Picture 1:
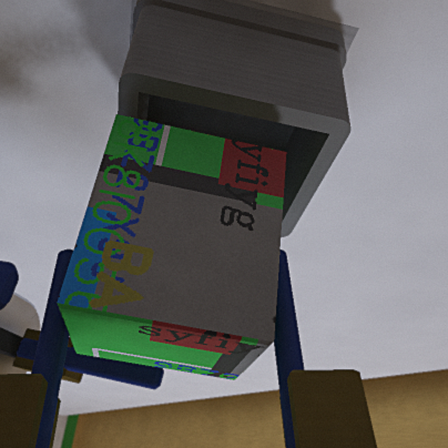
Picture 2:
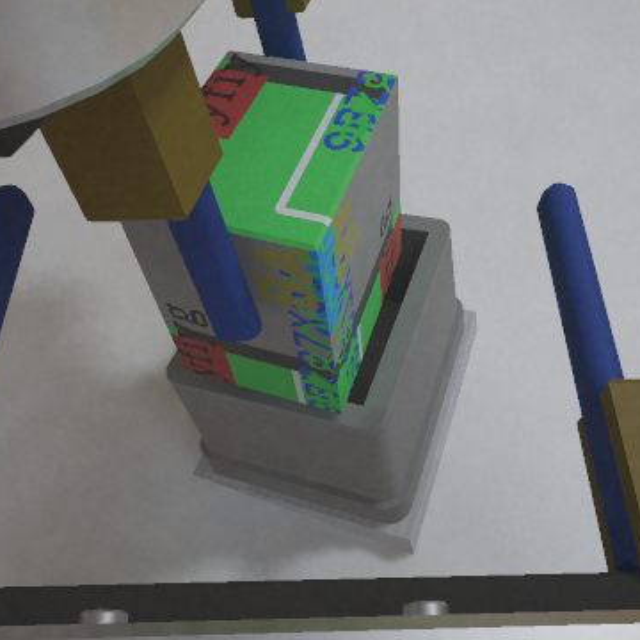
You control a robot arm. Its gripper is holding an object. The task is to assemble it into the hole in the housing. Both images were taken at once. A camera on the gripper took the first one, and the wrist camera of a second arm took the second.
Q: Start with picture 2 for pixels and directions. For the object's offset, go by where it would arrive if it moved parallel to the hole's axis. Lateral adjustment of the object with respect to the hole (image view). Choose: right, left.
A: Right

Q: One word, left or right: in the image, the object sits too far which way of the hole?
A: left

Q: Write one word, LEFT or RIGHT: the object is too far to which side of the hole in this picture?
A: LEFT

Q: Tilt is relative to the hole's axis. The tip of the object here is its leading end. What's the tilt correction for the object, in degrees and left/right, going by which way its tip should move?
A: 3.9° right

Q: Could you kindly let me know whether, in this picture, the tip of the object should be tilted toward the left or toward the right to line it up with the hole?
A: The tip should be tilted toward the right.

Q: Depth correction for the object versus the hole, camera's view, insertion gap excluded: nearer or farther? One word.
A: farther

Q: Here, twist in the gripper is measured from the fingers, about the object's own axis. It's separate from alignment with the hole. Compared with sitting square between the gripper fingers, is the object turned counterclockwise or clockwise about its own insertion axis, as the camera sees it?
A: Clockwise

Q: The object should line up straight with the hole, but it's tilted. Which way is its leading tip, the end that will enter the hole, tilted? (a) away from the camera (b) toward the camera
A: a

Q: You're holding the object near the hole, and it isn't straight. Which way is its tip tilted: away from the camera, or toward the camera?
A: away

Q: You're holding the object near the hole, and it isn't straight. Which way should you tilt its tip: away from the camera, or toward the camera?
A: toward
